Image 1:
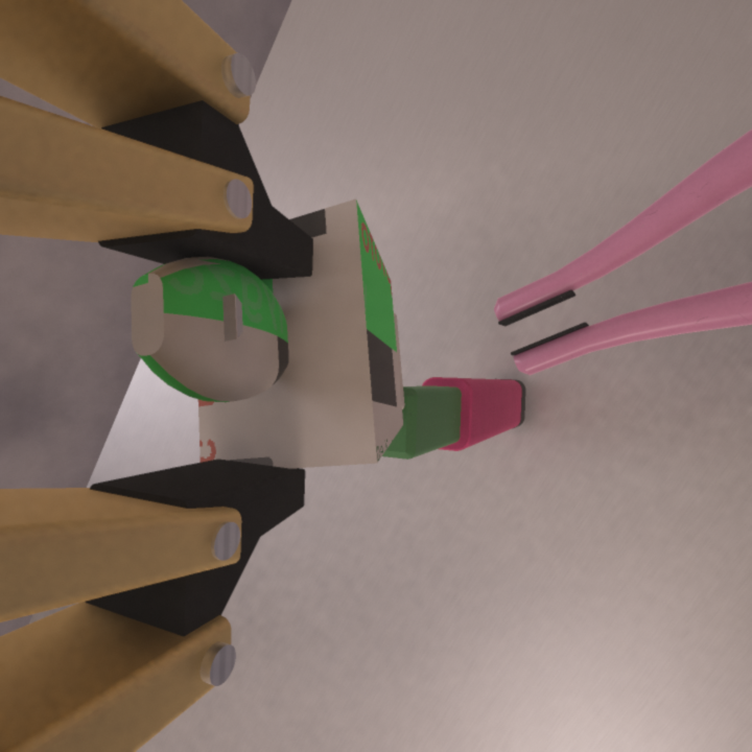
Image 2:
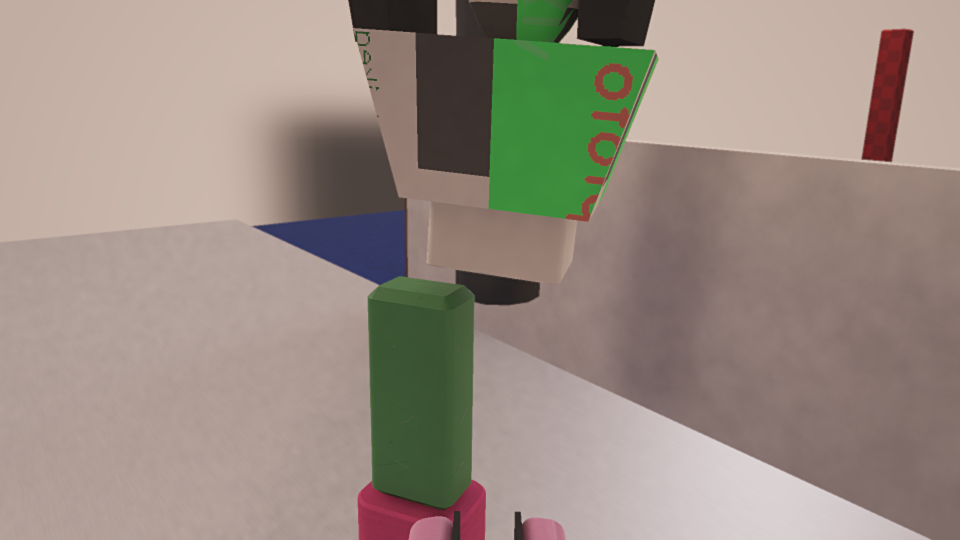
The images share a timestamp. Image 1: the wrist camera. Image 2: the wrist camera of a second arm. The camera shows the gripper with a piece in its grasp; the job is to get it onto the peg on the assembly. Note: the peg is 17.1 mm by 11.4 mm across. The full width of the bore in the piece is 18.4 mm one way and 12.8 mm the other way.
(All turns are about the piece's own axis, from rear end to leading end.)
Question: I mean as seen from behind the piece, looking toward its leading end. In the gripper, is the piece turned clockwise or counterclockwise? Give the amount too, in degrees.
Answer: 9° counterclockwise
